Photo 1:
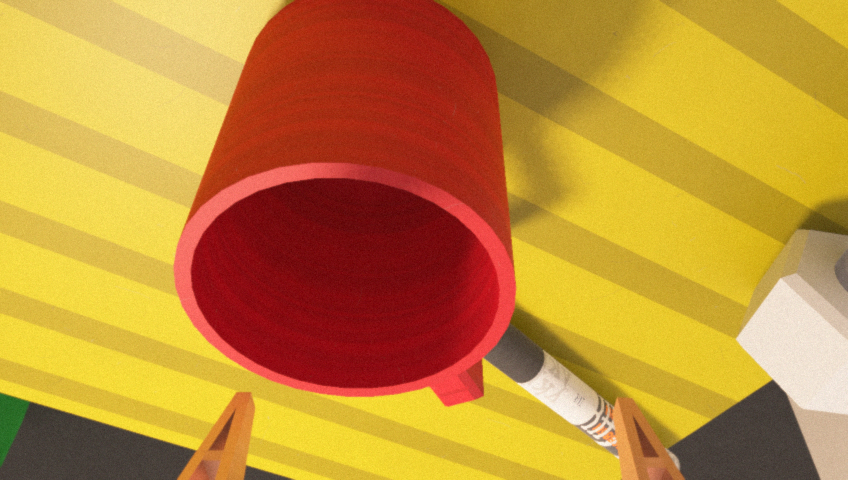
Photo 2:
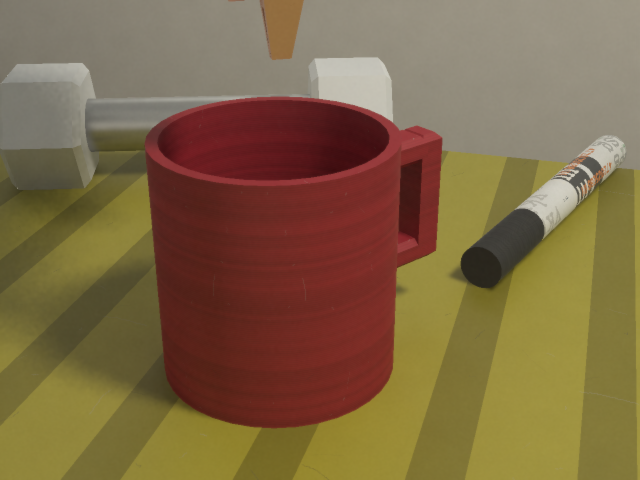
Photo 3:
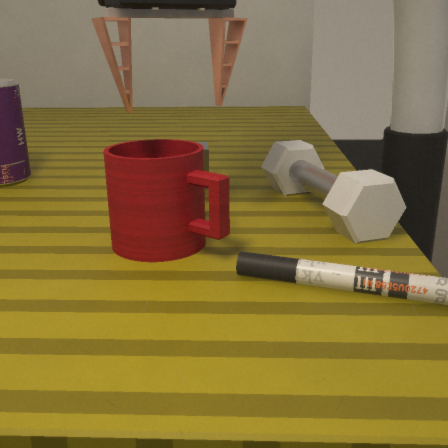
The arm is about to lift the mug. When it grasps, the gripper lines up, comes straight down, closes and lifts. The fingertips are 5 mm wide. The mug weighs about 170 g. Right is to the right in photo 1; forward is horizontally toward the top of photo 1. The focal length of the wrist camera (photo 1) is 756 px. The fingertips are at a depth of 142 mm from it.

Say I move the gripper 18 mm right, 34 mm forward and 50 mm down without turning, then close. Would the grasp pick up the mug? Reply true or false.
false
